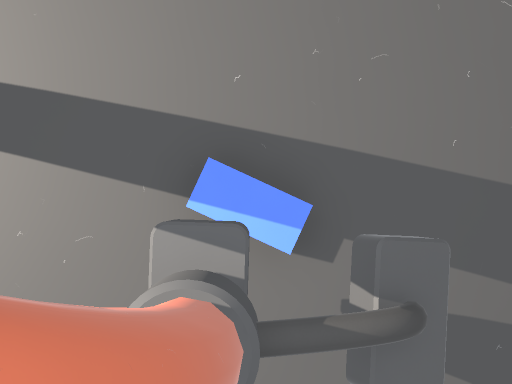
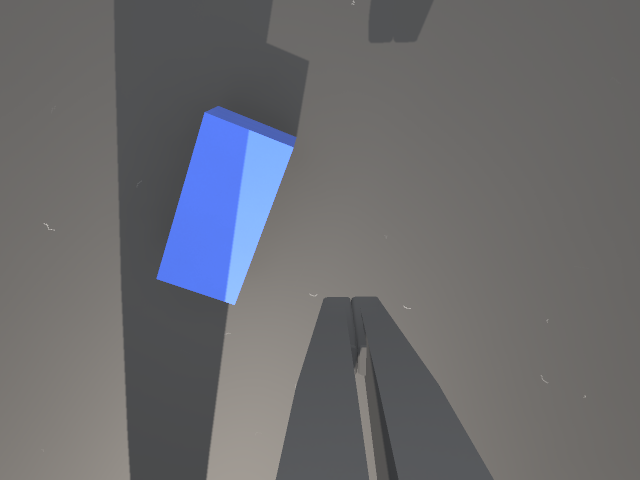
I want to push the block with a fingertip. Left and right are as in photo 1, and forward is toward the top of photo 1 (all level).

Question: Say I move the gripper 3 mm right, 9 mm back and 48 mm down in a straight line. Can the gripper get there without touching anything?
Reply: Yes.
